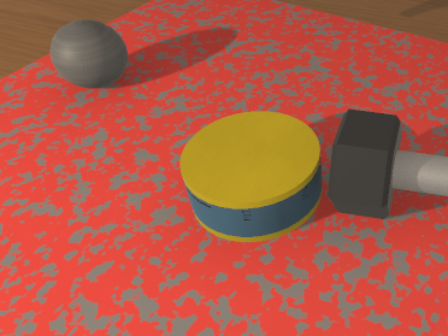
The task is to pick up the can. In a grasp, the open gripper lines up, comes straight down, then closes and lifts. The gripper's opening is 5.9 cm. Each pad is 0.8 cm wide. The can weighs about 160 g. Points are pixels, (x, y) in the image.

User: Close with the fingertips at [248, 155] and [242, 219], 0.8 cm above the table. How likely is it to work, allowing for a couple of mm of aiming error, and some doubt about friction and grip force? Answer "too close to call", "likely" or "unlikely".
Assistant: unlikely
